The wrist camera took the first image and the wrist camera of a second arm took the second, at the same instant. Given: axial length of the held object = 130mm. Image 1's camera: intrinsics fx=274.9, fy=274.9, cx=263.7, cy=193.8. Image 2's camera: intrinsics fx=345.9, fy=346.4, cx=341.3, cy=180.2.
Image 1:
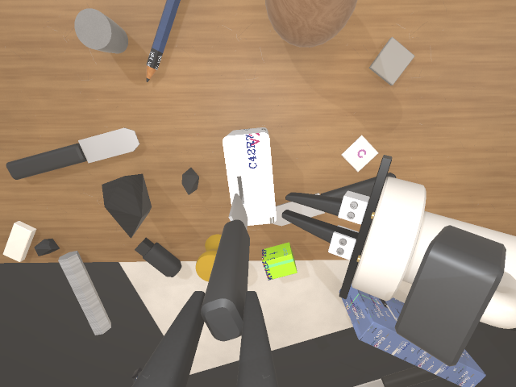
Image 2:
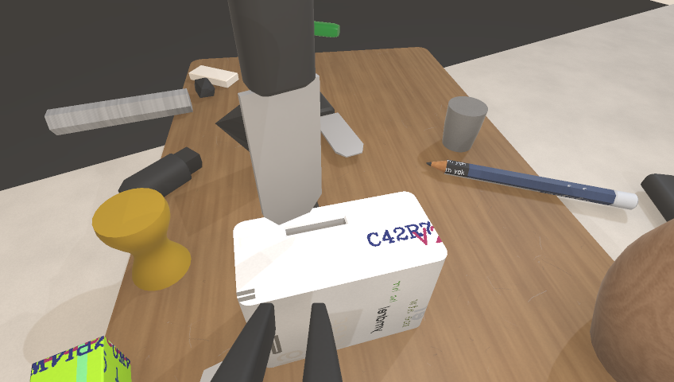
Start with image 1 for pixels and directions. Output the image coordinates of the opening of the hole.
[240, 190]

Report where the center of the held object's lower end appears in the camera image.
[241, 203]

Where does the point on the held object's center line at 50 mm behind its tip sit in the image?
[237, 229]

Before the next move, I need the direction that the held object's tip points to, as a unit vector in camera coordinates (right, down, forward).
[-0.03, -0.30, 0.95]

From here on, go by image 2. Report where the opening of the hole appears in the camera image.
[315, 225]

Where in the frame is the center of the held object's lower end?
[294, 217]

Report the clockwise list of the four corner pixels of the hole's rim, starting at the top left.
[285, 228], [344, 216], [346, 222], [286, 234]

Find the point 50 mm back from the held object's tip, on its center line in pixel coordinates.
[281, 99]

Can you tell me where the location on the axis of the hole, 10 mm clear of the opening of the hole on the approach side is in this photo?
[315, 208]

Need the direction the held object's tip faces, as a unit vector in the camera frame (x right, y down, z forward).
[-0.03, 0.72, 0.70]

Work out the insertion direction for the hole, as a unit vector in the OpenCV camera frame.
[-0.02, 0.73, 0.68]

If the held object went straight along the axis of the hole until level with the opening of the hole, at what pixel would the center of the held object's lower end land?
[295, 230]

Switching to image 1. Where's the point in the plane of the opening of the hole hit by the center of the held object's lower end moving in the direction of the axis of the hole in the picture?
[242, 200]

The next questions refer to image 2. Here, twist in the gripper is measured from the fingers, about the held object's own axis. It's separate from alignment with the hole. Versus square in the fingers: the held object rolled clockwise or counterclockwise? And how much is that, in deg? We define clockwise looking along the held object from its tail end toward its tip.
counterclockwise, 21 degrees

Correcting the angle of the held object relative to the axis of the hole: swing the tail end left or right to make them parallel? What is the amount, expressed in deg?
0 degrees

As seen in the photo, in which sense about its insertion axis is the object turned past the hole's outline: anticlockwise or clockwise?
anticlockwise

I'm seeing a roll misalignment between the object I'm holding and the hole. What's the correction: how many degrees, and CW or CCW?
16° CW

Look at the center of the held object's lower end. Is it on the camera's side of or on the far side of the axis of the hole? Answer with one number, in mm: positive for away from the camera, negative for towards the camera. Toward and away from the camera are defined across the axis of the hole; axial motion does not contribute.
-2

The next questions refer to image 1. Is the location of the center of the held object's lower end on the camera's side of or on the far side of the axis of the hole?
far side
